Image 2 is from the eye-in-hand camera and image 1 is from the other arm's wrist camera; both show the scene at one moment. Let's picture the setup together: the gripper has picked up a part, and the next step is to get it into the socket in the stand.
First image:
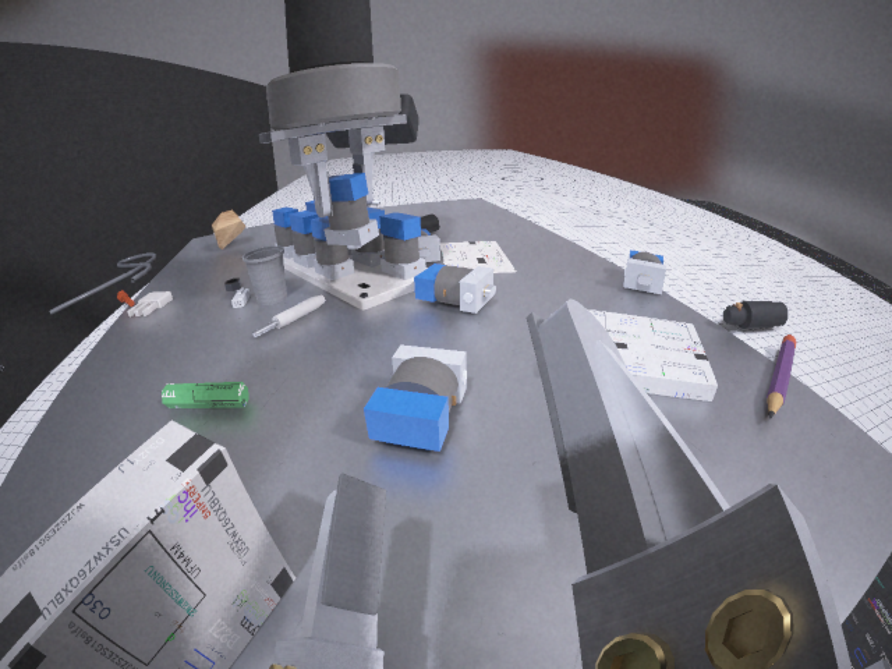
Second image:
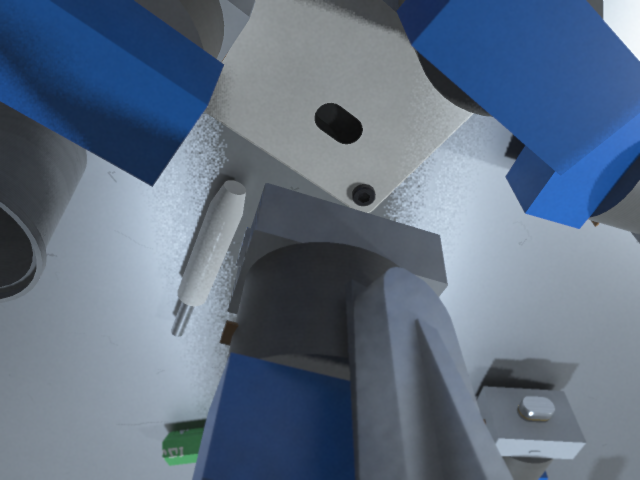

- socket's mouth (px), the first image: [363, 285]
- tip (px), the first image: [354, 247]
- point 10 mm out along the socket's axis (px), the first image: [362, 272]
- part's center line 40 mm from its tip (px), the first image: [342, 189]
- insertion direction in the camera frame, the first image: [0.04, 0.87, 0.49]
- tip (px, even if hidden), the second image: [336, 229]
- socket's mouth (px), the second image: [338, 124]
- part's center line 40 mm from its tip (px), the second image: [322, 453]
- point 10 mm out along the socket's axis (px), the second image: [340, 146]
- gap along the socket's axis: 30.1 mm
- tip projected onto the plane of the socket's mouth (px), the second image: [332, 146]
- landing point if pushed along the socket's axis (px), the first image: [359, 288]
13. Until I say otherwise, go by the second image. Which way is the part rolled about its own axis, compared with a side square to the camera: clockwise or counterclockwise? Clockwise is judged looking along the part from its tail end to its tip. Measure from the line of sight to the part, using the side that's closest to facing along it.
clockwise
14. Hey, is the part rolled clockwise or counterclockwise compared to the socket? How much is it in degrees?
counterclockwise, 19.4°
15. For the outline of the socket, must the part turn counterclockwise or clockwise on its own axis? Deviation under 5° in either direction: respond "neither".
clockwise
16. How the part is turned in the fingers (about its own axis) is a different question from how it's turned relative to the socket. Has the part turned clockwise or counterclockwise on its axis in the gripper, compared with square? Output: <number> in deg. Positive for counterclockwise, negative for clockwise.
19.4
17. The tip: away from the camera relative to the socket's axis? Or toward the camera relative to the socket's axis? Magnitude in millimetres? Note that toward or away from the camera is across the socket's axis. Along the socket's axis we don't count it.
away, 5.4 mm
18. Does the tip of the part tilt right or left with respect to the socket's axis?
right
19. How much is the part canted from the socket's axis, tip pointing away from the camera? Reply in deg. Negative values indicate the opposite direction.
-4.3
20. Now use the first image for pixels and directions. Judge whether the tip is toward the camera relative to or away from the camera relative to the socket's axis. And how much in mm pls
toward, 4.7 mm
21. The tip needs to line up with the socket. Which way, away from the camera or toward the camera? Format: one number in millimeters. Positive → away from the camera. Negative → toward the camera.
4.7
